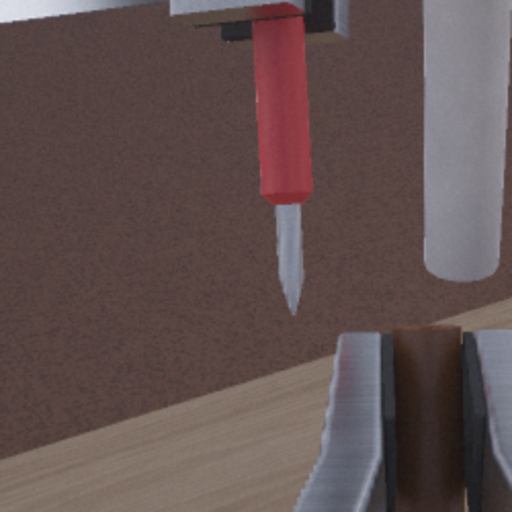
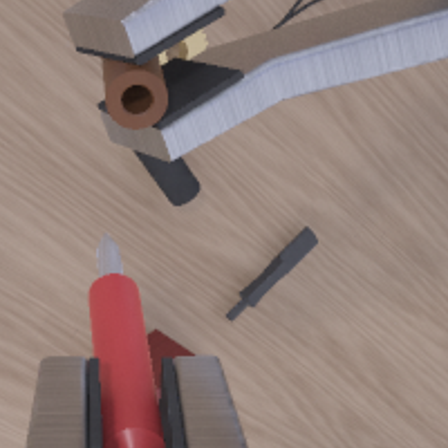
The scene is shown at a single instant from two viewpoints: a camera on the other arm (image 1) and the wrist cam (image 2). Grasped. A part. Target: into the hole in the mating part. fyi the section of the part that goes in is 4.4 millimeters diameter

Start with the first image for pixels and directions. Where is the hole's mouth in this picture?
(426, 326)

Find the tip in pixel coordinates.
(293, 314)

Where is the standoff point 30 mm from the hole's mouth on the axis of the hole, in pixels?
(422, 143)

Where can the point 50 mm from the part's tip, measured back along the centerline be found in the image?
(278, 34)

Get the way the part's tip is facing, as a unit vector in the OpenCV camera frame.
[0.05, 1.00, 0.02]

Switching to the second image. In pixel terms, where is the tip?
(105, 233)

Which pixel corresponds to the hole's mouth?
(136, 100)

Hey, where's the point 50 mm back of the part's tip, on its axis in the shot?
(127, 397)

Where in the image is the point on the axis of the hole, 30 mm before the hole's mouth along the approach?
(149, 171)

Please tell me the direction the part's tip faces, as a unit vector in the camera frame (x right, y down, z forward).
[-0.05, -0.55, 0.83]

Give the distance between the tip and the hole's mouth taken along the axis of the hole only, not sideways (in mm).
1.7 mm

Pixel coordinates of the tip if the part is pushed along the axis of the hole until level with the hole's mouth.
(105, 229)

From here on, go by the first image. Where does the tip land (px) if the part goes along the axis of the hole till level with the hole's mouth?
(293, 324)

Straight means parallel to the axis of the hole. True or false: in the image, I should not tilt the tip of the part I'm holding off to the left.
False

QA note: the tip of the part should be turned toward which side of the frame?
Left

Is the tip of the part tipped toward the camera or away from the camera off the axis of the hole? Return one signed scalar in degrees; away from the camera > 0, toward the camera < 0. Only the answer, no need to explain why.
1

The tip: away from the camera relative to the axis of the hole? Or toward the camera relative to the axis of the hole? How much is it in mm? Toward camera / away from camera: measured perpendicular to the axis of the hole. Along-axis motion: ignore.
Away, 14.9 mm

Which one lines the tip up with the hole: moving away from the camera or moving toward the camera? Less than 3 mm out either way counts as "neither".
Toward

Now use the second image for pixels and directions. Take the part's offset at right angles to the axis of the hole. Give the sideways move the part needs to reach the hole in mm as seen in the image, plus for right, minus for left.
+8.7 mm

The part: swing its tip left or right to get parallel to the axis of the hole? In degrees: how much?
Right, 1 degree

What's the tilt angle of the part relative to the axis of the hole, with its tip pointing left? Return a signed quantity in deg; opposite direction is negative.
1
